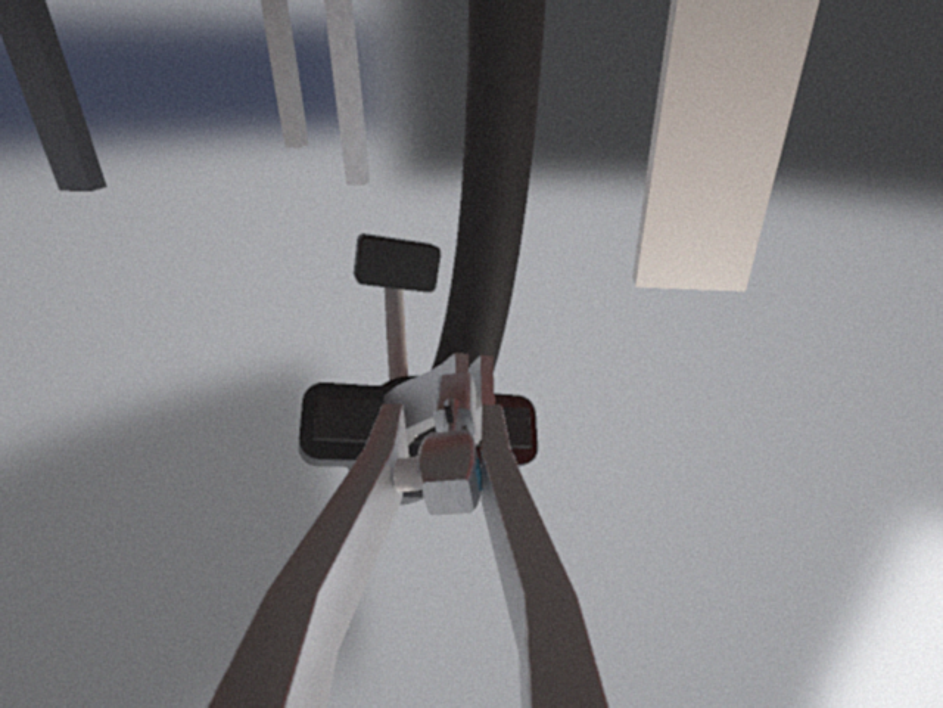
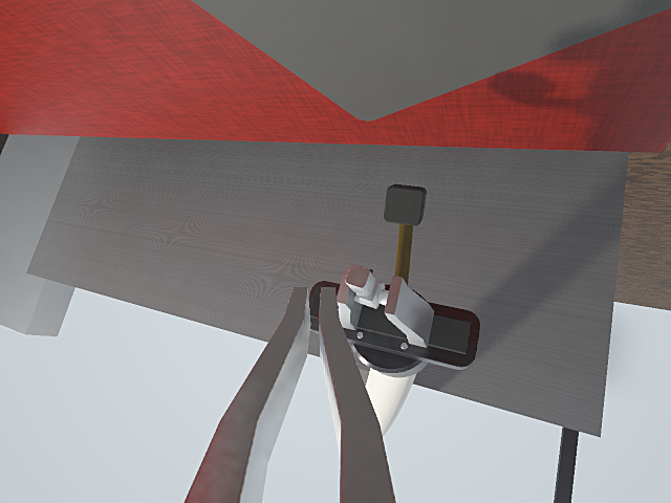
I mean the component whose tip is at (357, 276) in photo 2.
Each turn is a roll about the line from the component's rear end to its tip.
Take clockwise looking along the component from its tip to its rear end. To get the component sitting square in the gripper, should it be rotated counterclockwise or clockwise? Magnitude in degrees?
7° counterclockwise
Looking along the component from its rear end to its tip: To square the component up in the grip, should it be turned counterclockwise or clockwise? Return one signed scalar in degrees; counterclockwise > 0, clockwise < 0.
-7
